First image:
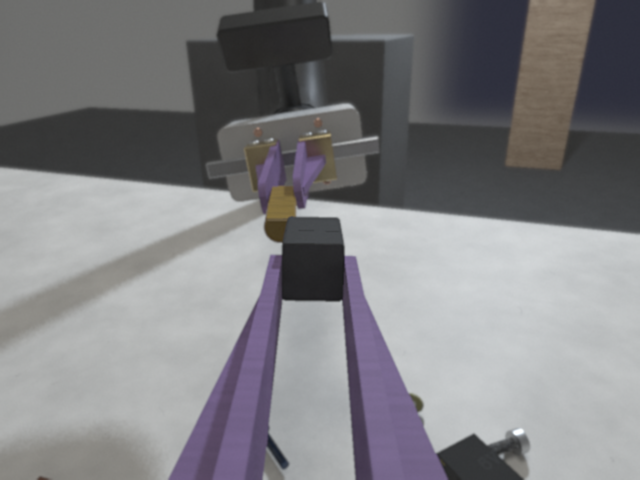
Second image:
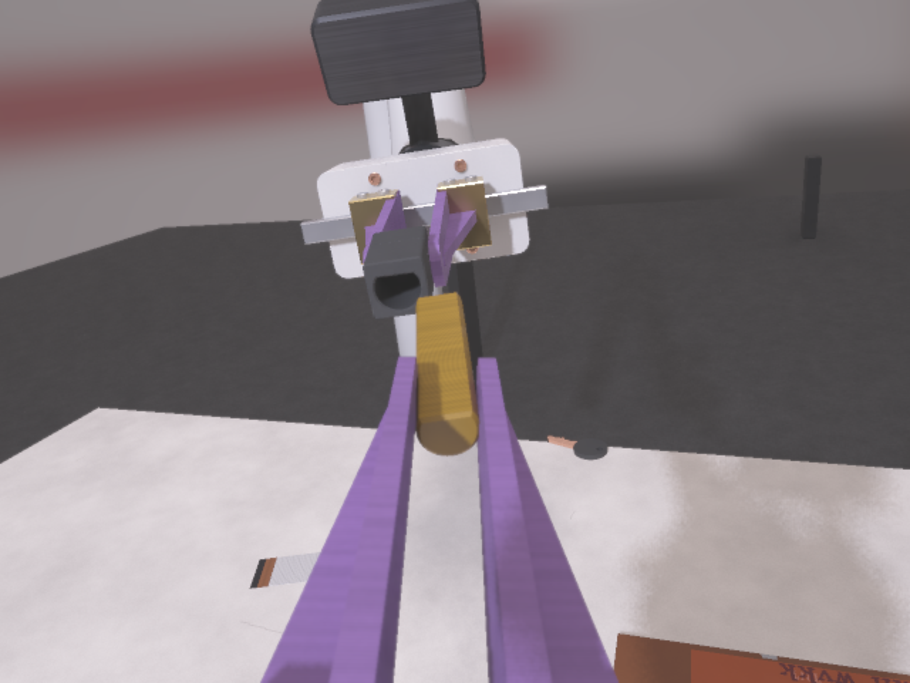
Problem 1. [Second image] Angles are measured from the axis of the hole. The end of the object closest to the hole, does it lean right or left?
It leans left.

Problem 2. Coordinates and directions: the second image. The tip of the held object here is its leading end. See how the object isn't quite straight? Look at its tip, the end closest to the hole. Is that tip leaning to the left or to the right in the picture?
Left

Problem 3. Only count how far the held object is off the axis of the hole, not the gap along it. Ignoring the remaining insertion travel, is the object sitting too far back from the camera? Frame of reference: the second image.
No.

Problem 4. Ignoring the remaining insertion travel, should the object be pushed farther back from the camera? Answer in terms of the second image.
Yes.

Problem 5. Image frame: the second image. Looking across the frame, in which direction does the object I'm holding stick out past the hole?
To the right.
